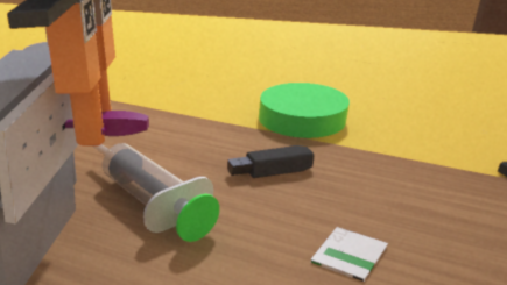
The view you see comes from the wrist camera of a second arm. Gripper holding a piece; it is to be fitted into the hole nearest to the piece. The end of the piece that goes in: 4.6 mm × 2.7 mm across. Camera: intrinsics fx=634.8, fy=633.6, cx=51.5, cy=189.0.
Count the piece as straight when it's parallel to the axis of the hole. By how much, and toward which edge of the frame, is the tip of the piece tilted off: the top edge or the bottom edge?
6° toward the bottom edge

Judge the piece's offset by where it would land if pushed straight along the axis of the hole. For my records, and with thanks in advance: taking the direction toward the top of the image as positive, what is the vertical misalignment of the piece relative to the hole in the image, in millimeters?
+1 mm
